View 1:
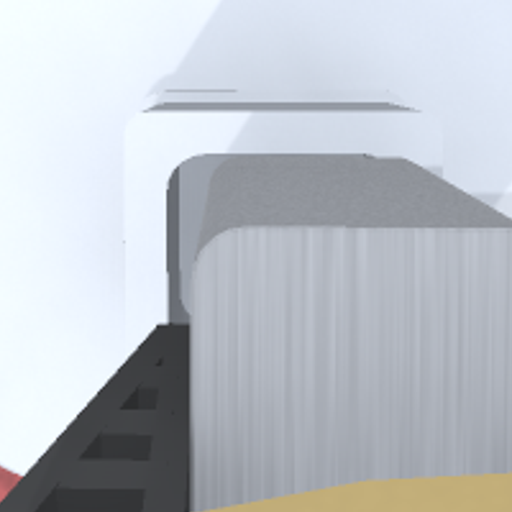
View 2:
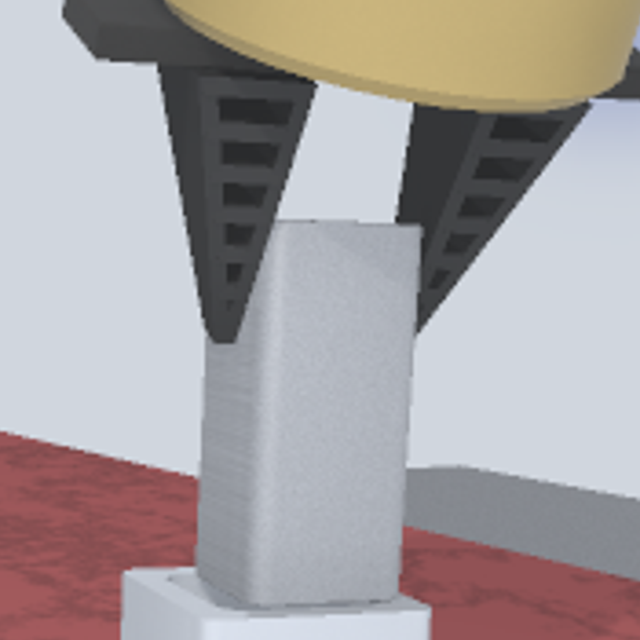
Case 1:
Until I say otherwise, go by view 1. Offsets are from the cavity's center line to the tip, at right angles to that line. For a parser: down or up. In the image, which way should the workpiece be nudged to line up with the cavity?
down

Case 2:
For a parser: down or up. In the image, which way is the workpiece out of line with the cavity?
up

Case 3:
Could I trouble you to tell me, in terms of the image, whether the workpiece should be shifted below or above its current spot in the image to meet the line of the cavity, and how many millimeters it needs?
Below, 0.7 mm

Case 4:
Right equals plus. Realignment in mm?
-5.0 mm

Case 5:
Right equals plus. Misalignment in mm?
5.0 mm
